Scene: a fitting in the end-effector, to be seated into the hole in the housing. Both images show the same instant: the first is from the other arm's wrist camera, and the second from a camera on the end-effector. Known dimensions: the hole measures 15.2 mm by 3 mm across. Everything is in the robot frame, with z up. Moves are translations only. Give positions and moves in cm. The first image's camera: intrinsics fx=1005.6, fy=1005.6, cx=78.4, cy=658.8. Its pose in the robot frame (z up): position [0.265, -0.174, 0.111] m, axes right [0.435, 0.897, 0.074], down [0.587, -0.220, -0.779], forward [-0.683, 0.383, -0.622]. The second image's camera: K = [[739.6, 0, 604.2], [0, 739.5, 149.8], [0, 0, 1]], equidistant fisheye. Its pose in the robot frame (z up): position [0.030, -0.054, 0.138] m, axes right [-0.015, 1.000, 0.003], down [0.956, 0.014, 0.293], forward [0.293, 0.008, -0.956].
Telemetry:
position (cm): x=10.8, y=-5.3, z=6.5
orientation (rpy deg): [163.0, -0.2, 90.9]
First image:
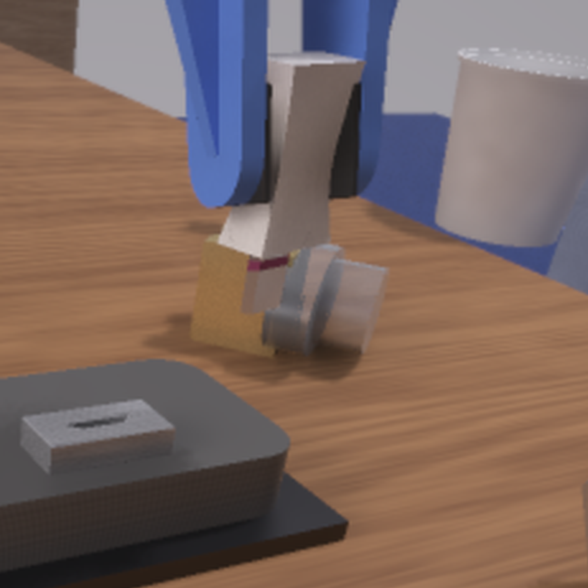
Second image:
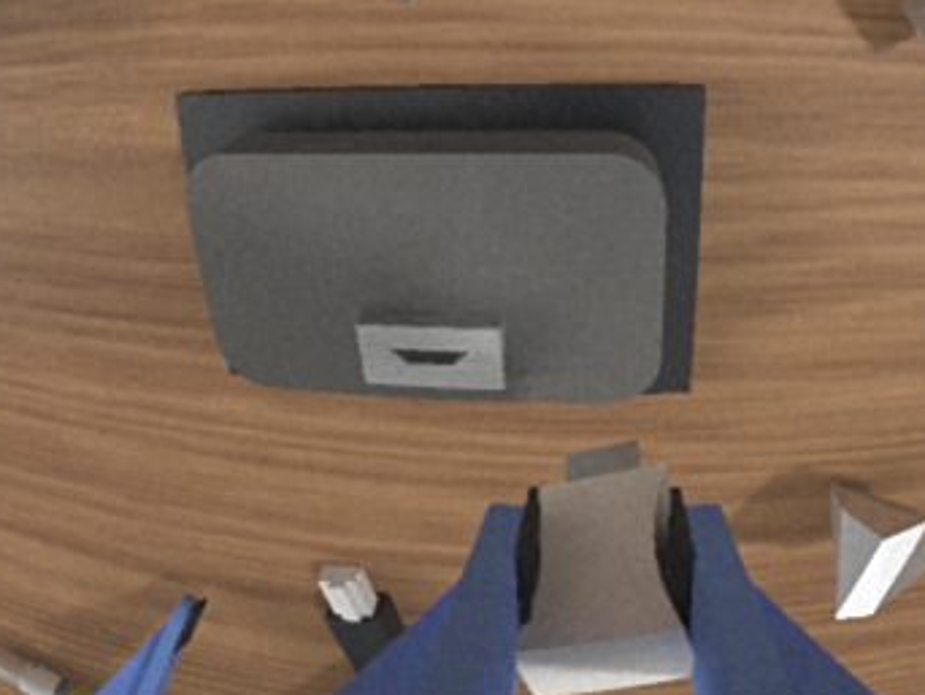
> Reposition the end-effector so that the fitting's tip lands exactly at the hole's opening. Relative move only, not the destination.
x=-0.3, y=-3.2, z=-2.0
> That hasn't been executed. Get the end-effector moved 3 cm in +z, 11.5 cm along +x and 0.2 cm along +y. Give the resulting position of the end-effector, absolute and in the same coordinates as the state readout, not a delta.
x=22.3, y=-5.1, z=9.5
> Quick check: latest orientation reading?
[163.0, -0.2, 90.9]
